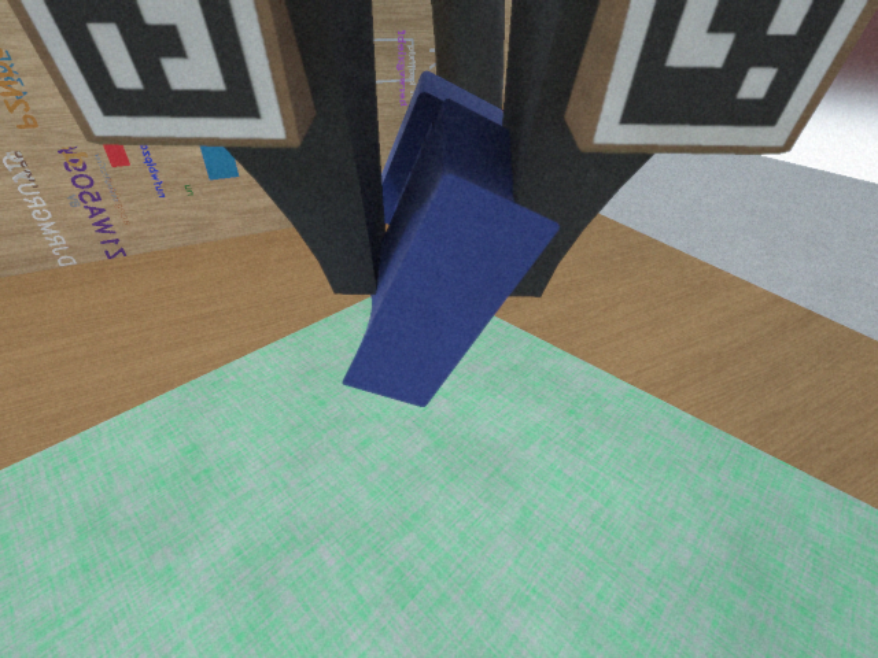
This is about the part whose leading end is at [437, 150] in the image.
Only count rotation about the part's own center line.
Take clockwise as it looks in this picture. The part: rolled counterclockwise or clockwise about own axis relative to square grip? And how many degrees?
clockwise, 25°
